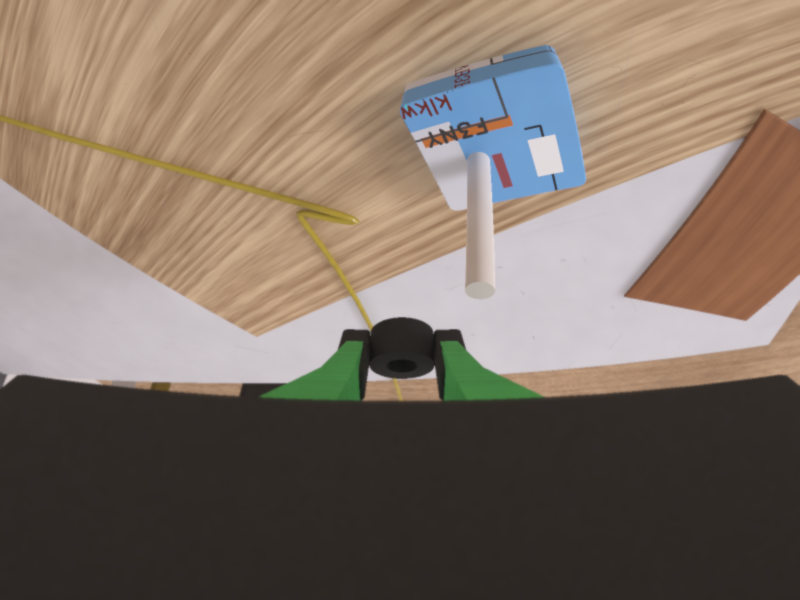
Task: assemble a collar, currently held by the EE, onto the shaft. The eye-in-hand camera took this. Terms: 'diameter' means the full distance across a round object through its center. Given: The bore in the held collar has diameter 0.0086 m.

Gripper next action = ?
Swing the collar's back end 6 degrees left, pivoting on its leading end. Shift the collar 20.6 mm right and 12.5 mm toward the camera. Then guide it straight on.
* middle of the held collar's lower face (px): (401, 332)
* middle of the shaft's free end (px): (480, 290)
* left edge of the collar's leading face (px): (370, 333)
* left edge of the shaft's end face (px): (465, 289)
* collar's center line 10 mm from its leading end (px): (401, 365)
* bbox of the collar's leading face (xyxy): [370, 316, 433, 347]
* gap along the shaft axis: 7.6 mm
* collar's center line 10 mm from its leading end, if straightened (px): (397, 364)
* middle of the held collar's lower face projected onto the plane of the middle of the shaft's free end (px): (404, 310)
